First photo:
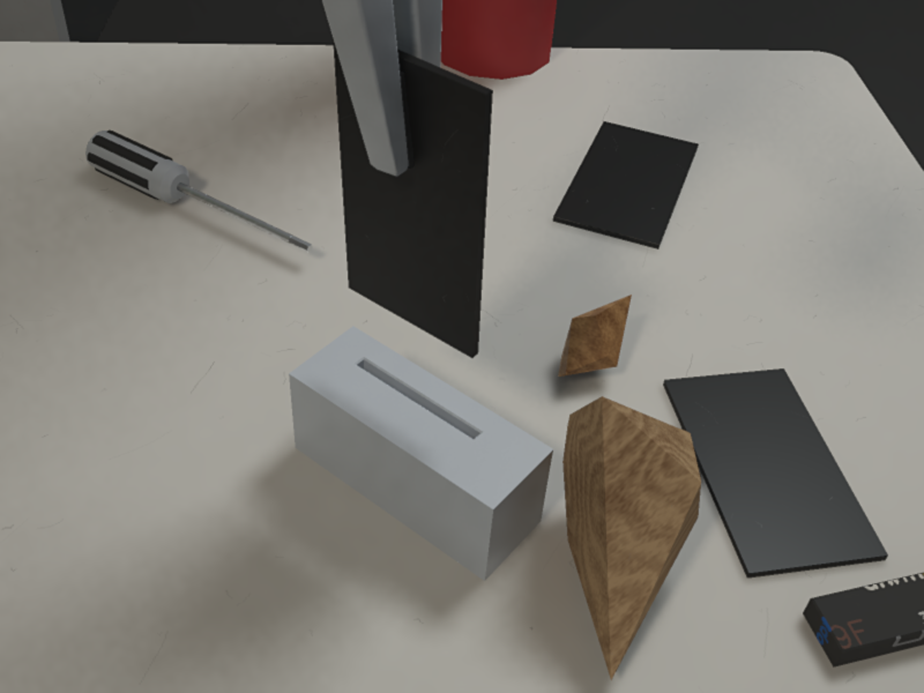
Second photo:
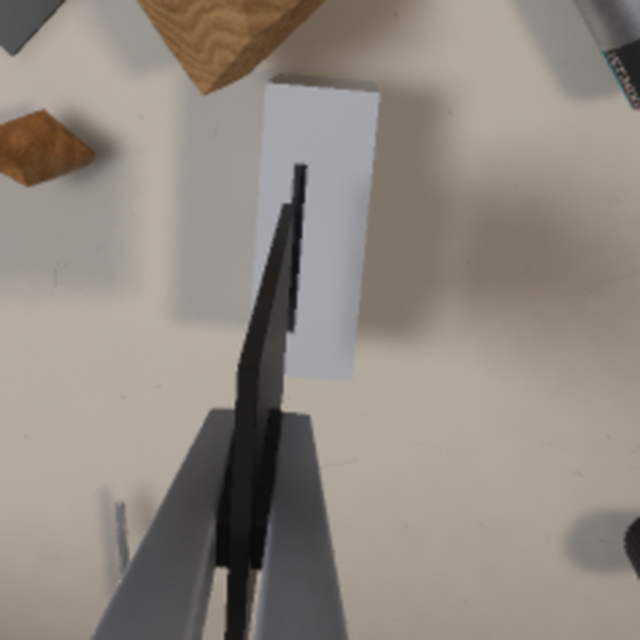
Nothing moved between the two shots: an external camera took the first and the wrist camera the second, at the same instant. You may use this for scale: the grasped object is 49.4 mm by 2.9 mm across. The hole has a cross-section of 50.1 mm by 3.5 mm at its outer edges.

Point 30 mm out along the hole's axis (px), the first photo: (419, 329)

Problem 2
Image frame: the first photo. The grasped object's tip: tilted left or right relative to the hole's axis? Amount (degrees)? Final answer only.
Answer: 1° right

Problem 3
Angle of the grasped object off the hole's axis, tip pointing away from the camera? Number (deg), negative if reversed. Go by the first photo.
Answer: 1

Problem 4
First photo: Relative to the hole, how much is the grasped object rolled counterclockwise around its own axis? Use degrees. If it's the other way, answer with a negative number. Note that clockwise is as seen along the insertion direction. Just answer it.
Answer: 1
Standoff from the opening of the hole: 32 mm
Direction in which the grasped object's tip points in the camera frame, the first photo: [-0.03, 0.71, 0.70]
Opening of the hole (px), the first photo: (416, 396)
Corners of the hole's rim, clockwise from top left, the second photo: (294, 164), (307, 165), (294, 333), (282, 332)
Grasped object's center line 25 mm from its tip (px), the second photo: (275, 342)
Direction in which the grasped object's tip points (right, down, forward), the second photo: [-0.01, -0.24, 0.97]
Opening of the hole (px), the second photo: (294, 251)
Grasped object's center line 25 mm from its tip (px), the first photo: (411, 257)
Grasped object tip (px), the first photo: (411, 320)
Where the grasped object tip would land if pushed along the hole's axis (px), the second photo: (292, 262)

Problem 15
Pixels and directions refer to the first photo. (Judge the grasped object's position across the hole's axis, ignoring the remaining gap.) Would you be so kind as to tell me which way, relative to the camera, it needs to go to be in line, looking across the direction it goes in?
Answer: Toward the camera

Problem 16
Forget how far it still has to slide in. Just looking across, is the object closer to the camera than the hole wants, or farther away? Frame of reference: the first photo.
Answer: farther away
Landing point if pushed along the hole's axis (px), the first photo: (409, 391)
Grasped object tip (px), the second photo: (283, 300)

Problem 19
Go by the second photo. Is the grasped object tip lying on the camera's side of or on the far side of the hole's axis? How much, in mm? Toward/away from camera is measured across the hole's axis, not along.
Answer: 3 mm to the far side

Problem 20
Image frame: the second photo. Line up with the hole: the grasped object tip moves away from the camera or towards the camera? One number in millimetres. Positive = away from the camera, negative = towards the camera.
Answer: -3

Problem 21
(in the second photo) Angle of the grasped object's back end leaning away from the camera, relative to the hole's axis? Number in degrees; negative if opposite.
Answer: 1
